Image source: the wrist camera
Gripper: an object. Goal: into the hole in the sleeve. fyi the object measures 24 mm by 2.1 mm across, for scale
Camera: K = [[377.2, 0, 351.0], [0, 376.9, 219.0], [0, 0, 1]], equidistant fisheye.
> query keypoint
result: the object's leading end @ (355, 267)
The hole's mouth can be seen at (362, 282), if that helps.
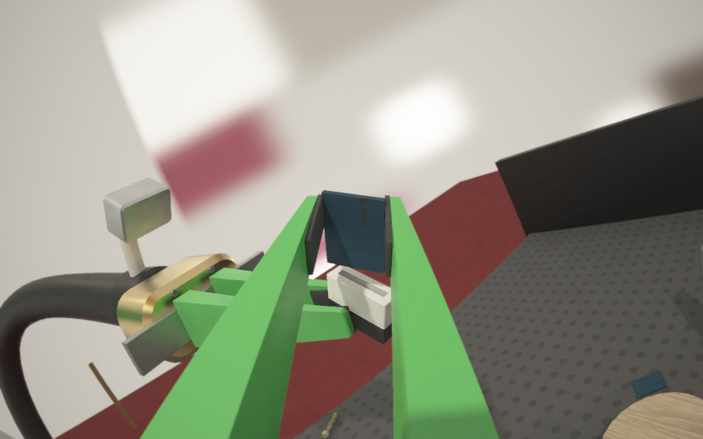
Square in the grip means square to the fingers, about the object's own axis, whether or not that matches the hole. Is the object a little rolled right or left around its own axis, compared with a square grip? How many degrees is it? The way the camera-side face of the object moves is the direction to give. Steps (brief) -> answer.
Across its leading end, its midline runs from (328, 261) to (384, 272)
Square in the fingers, that would run from (325, 266) to (385, 267)
So it's rolled about 17° left
Final answer: left, 17 deg
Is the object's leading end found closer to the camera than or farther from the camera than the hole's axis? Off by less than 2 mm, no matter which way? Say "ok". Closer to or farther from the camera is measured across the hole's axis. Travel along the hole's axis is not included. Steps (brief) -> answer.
Leading end at (355, 267), hole at (362, 282)
Gap along the axis ≈ 11.5 mm
Pushed straight in, it lands at (355, 289)
Its miss has a component of 6.2 px closer to the camera
Scale that way ≈ 1.48 px/mm
Offset = 6.2 / 1.48 = 4.2 mm
Final answer: closer
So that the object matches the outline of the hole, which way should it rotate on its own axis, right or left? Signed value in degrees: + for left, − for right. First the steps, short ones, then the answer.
Across its leading end, its midline runs from (328, 261) to (384, 272)
Matched to the hole, that would run from (333, 256) to (379, 278)
So it's rolled about 21° right
Final answer: 21
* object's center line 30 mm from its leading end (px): (353, 200)
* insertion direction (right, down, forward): [0.02, 0.88, 0.48]
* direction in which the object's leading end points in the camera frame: [0.03, 0.87, 0.50]
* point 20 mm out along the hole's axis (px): (362, 243)
